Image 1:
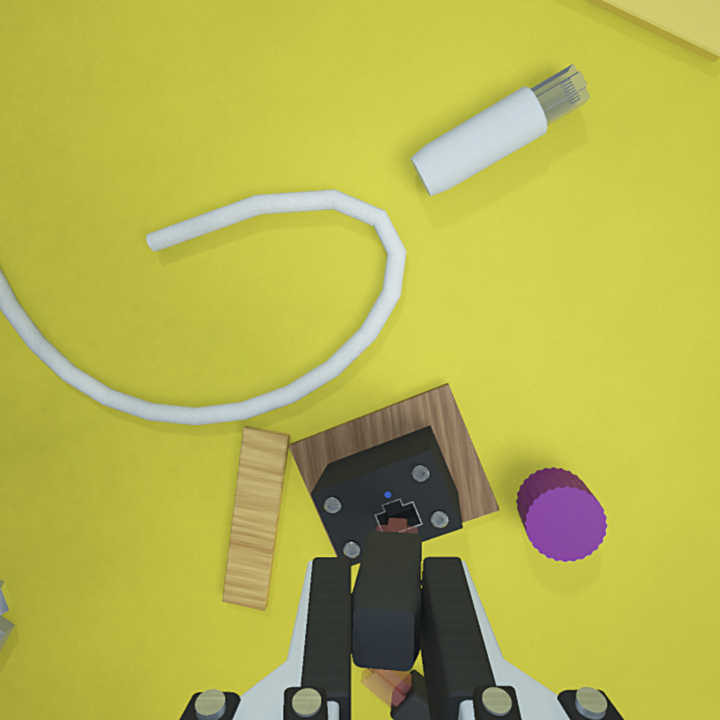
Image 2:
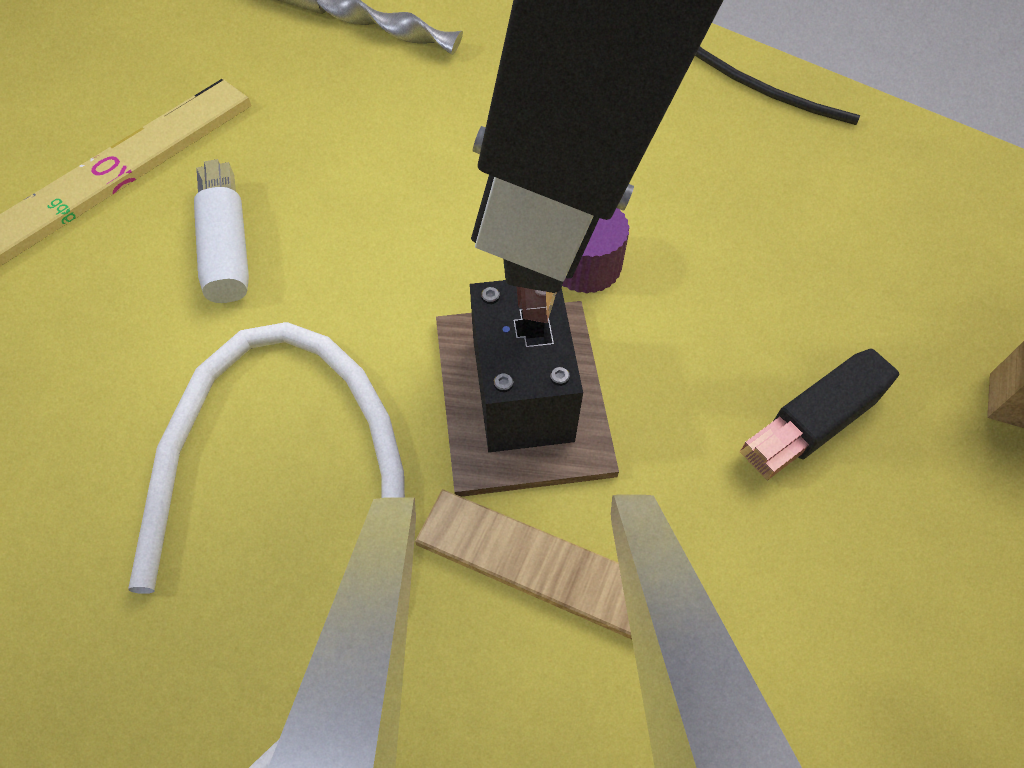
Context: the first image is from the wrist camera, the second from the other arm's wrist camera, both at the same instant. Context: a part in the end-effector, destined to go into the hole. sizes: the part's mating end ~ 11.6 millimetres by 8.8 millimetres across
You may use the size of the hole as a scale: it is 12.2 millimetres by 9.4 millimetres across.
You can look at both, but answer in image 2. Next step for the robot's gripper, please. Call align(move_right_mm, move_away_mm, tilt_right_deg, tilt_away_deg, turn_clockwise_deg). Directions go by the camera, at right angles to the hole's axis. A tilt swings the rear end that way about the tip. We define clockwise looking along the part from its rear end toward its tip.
align(-0.7, -0.1, 4, -1, -23)
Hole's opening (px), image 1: (398, 519)
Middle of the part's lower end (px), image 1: (397, 536)
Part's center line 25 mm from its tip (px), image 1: (392, 574)
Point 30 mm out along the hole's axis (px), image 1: (391, 567)
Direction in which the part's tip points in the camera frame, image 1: [0.12, -0.06, 0.99]
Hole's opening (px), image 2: (536, 326)
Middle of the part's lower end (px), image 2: (540, 304)
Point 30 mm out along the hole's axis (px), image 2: (540, 258)
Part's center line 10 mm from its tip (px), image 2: (539, 281)
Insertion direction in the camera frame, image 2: [0.00, 0.50, 0.87]
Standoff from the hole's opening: 10.4 mm
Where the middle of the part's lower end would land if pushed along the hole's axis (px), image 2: (539, 326)
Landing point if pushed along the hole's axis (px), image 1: (399, 521)
